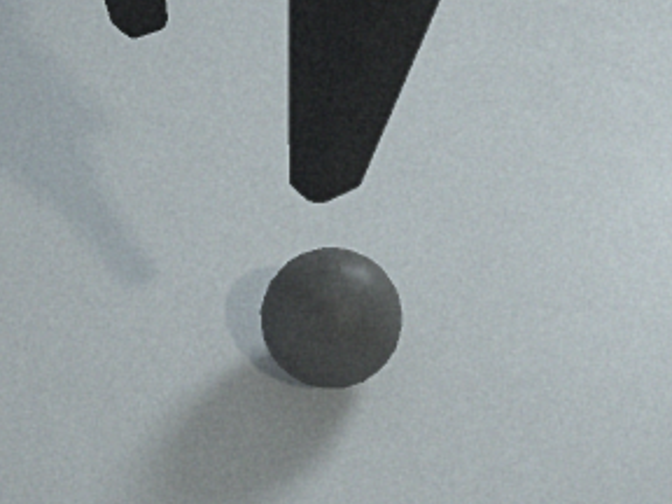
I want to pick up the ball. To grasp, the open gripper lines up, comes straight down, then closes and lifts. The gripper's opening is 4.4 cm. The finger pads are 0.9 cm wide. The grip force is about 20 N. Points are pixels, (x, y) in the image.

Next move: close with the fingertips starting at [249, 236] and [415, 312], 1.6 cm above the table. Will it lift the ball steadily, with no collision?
No.
